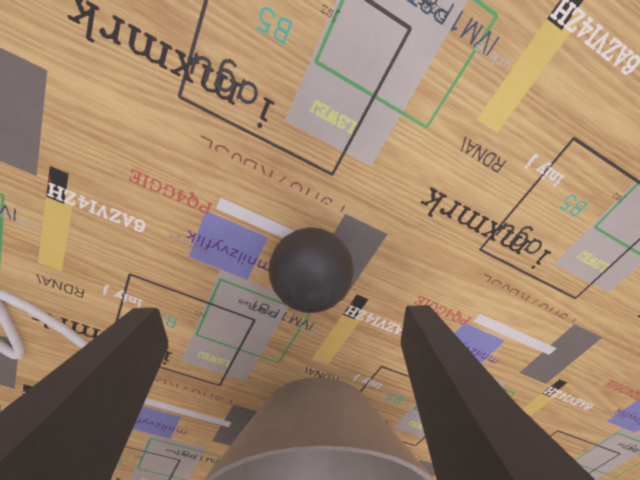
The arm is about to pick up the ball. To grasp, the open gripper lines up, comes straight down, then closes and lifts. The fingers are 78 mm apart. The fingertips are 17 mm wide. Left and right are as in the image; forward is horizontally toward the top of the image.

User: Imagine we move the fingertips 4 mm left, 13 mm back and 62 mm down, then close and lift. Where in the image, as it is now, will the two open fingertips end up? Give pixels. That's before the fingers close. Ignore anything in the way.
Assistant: [213, 263] and [361, 262]

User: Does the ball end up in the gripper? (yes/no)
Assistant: yes
